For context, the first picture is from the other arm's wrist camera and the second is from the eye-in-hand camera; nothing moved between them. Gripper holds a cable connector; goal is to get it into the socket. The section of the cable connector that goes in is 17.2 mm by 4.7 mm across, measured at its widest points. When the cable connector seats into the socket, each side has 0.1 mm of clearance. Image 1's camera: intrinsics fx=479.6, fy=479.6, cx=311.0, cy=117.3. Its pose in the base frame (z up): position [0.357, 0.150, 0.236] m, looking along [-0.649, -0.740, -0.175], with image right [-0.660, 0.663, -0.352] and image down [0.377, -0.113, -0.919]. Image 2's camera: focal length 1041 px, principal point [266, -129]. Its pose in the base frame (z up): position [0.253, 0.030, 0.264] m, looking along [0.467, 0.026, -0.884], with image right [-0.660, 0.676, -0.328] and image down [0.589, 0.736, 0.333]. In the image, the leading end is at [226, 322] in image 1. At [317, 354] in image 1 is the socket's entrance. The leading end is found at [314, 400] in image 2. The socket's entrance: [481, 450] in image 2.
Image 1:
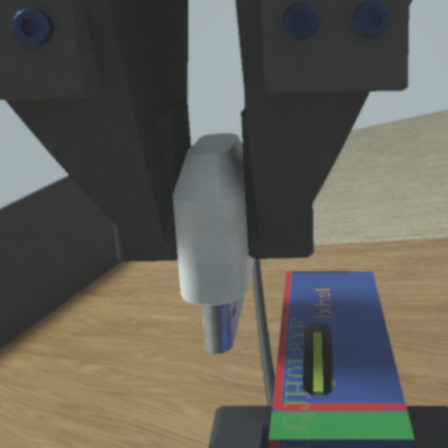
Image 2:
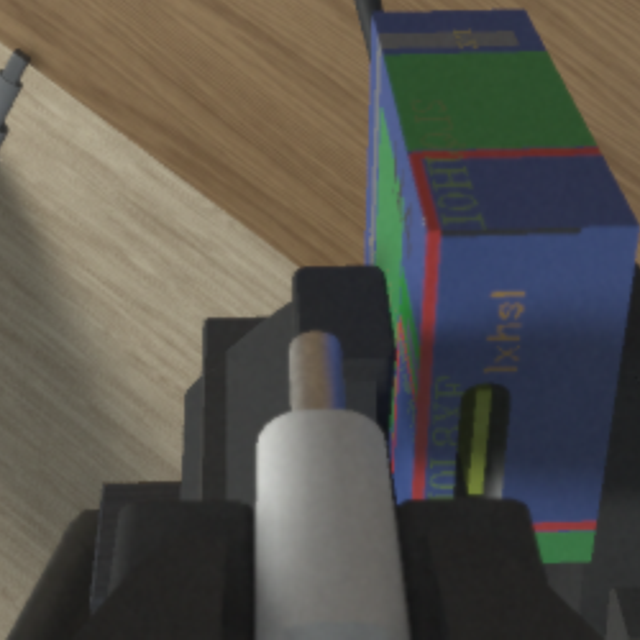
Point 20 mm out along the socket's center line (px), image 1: [318, 241]
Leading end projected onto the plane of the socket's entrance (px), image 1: [226, 325]
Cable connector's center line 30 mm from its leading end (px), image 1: [215, 161]
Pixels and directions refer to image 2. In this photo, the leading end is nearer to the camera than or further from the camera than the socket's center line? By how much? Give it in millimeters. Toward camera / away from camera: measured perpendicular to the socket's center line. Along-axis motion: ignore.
Nearer, 10.3 mm
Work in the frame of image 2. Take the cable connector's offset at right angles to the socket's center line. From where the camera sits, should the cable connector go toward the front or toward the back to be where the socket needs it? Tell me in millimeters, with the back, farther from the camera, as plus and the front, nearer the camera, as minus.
+10.3 mm
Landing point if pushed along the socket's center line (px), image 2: [314, 395]
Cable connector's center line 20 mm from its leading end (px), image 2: [326, 620]
